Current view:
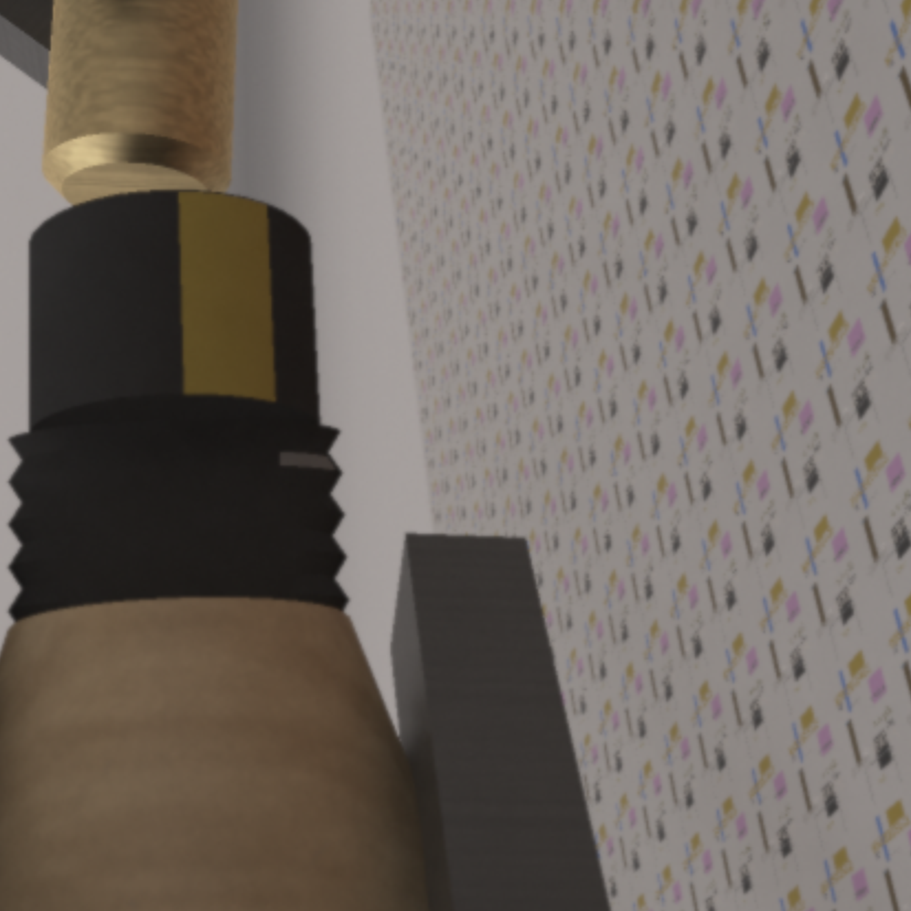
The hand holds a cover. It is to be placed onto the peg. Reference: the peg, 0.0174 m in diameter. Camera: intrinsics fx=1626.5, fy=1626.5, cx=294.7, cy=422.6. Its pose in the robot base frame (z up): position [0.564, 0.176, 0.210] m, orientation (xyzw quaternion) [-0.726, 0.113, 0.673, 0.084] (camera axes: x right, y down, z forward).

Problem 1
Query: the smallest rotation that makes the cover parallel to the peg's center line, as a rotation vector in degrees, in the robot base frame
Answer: [-4, 0, 0]
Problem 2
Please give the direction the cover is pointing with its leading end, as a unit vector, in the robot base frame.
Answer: [0.00, 1.00, -0.01]
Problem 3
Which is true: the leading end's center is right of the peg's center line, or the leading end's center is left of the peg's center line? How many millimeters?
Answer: 3 mm right
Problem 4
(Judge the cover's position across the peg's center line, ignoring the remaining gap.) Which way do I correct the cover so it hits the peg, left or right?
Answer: left
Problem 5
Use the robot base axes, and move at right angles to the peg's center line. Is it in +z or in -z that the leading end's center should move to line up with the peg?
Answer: +z
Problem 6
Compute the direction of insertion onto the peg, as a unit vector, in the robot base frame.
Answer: [0.00, 1.00, -0.08]
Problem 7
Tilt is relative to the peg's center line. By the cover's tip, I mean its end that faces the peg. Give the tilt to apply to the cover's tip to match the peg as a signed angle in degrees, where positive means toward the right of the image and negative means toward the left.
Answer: +4°
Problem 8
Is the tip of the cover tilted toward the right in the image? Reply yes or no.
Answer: no
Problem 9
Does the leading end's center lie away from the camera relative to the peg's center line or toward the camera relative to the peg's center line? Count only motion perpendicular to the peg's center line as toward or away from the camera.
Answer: Toward
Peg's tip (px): (135, 194)
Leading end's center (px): (170, 245)
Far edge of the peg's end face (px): (134, 223)
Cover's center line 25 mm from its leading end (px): (178, 539)
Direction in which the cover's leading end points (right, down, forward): [-0.04, -0.96, 0.27]
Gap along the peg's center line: 10 mm
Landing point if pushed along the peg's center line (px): (175, 142)
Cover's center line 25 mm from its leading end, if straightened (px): (156, 538)
